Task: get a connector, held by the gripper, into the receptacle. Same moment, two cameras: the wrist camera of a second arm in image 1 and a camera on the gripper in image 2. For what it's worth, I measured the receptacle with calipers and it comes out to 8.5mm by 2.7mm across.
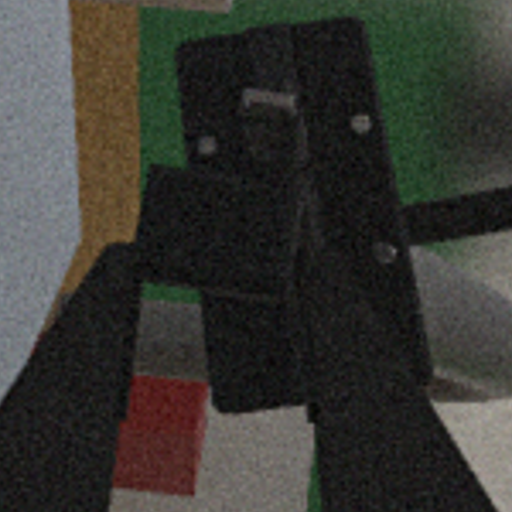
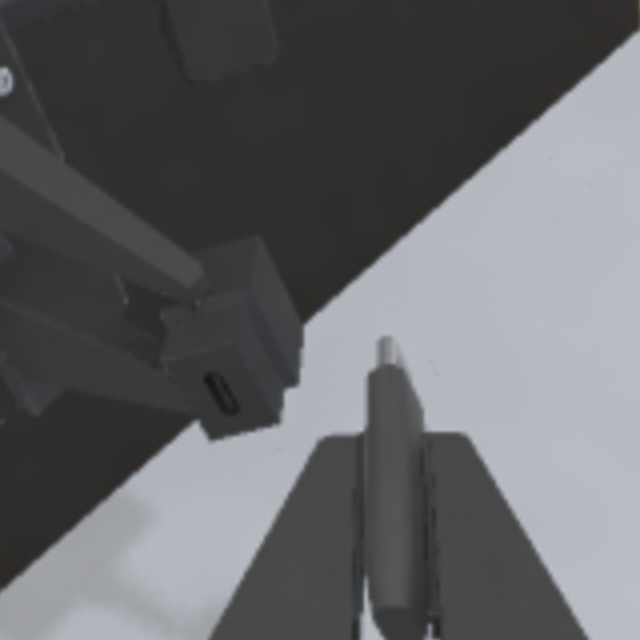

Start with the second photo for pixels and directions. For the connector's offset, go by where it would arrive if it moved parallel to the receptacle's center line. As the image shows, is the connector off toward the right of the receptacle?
Yes

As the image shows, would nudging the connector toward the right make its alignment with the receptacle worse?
Yes

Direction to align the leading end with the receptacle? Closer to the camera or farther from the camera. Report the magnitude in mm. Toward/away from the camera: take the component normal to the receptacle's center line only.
farther, 11.5 mm

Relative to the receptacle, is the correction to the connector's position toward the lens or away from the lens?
Away from the lens

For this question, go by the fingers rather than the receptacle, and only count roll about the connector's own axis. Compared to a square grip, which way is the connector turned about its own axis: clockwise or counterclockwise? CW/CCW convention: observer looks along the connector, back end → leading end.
counterclockwise
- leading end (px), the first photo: (268, 98)
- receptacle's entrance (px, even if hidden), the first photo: (233, 251)
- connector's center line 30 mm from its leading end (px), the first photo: (277, 143)
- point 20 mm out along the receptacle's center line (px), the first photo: (244, 266)
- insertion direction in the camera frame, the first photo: [-0.09, -0.35, -0.93]
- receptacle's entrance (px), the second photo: (222, 394)
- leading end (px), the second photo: (394, 357)
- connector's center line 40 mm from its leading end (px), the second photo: (399, 626)
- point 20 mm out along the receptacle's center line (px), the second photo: (199, 509)
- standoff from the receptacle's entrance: 2.7 mm
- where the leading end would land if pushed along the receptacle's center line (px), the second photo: (394, 343)
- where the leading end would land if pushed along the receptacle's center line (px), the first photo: (267, 93)
